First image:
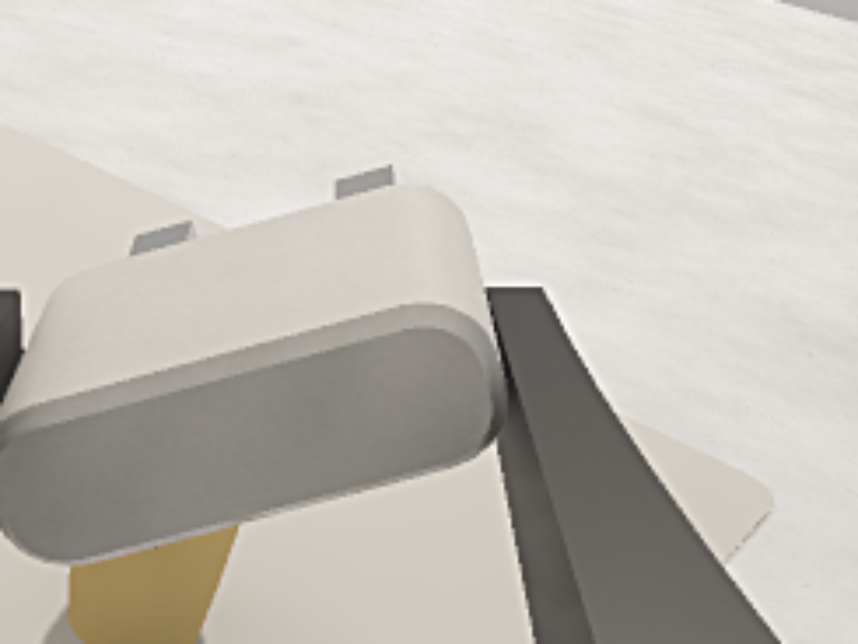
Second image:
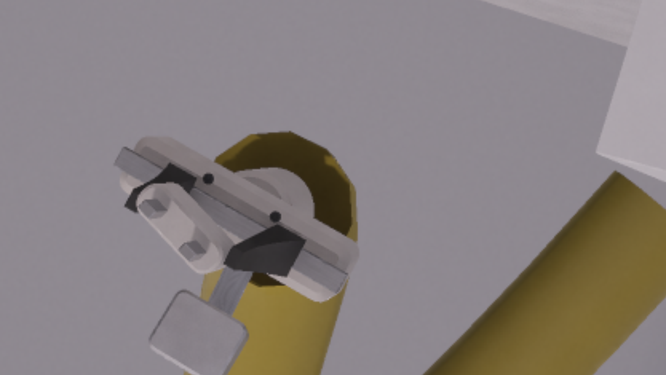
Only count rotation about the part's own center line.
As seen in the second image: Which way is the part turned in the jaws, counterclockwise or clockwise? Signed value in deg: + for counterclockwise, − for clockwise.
-16.8

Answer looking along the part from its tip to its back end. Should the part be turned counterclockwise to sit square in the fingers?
Yes

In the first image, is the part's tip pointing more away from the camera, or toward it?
Away

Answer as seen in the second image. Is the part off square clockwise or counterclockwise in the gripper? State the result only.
Clockwise
